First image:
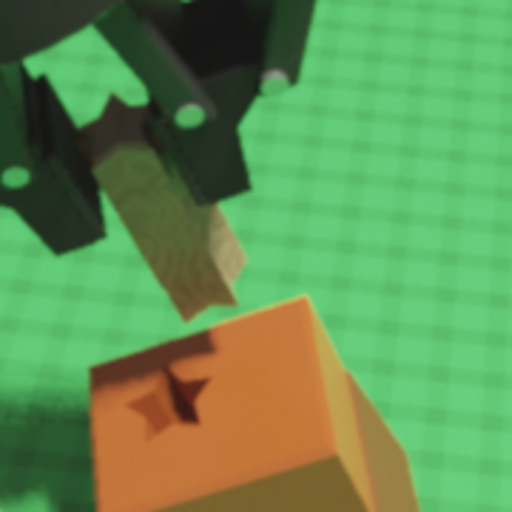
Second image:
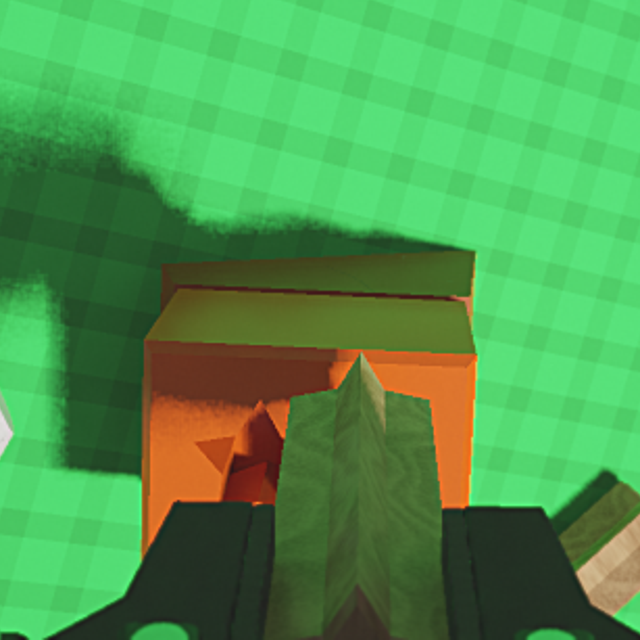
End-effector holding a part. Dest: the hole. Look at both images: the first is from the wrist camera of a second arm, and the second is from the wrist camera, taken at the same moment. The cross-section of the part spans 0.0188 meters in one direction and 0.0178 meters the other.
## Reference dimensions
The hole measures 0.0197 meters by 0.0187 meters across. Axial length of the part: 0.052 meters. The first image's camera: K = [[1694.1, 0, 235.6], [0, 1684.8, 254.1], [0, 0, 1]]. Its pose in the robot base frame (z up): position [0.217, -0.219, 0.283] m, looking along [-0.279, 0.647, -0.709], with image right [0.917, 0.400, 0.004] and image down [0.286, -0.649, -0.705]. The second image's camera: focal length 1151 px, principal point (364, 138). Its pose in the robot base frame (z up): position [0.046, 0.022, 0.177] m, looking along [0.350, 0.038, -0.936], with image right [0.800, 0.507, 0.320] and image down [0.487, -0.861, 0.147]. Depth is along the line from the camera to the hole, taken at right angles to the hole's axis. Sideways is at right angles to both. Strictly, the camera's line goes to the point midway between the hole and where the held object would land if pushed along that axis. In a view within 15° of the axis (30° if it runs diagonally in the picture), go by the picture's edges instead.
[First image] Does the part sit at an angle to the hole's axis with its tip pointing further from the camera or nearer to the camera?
further
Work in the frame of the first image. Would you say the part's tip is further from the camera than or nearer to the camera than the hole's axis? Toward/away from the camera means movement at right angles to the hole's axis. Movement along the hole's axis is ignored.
further
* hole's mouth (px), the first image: (169, 403)
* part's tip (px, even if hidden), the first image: (207, 288)
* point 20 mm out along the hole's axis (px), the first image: (132, 344)
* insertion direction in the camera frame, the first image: [0.34, 0.64, 0.69]
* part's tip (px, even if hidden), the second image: (360, 416)
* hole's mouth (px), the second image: (258, 465)
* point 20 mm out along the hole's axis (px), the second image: (241, 529)
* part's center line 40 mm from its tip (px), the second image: (357, 600)
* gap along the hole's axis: 13.9 mm
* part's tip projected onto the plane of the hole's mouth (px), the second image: (362, 380)
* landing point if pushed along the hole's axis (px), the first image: (231, 329)
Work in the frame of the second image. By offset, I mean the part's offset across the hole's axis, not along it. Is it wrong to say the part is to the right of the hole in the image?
No
